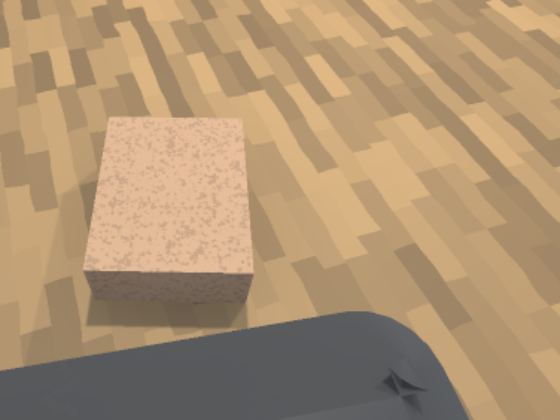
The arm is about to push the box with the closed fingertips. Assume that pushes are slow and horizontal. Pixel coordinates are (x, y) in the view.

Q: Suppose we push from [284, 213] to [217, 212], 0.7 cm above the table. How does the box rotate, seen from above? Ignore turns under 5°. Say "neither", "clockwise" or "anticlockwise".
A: neither
